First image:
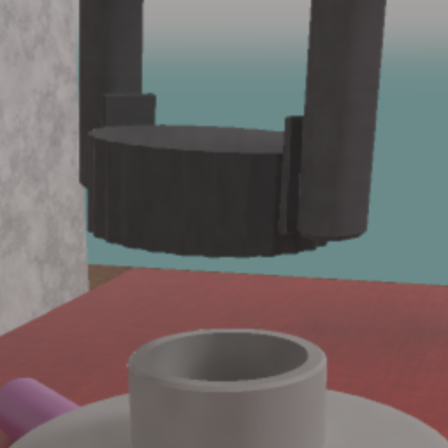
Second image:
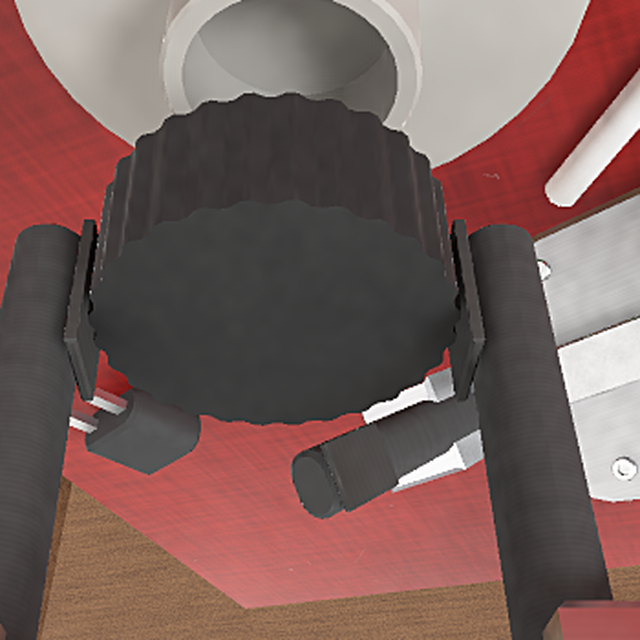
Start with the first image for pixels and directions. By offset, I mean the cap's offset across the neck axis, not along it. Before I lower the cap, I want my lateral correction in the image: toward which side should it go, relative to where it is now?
The right.
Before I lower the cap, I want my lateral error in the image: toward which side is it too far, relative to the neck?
The left.
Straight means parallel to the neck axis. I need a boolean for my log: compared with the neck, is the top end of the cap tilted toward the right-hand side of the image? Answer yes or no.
yes
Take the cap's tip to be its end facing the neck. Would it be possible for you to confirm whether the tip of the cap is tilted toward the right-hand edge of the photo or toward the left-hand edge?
It is tilted toward the left-hand edge.
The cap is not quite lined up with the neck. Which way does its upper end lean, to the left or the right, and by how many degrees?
To the right, 3°
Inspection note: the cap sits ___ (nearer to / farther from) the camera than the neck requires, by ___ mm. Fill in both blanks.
Nearer to, 1.4 mm
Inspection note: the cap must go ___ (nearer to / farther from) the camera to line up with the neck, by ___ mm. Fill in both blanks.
Farther from, 1.4 mm
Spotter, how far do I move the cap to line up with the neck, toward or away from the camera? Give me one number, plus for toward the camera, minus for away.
-1.4 mm
